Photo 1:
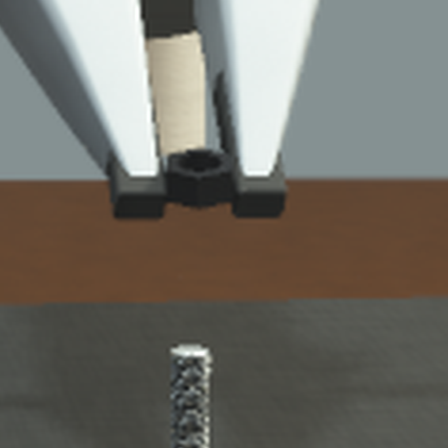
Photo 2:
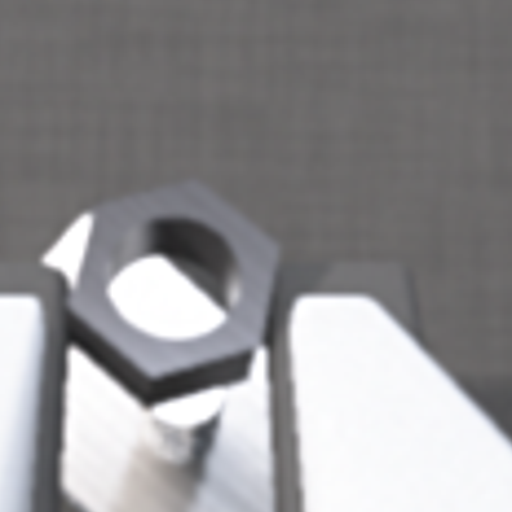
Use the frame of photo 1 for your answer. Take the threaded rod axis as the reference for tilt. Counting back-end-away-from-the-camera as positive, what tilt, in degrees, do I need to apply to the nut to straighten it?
13 degrees
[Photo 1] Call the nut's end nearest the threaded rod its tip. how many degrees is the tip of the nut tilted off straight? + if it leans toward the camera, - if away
-13°
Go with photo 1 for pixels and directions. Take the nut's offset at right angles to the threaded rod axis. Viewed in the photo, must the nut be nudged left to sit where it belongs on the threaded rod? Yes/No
Yes
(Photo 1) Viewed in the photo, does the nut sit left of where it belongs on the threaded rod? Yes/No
No
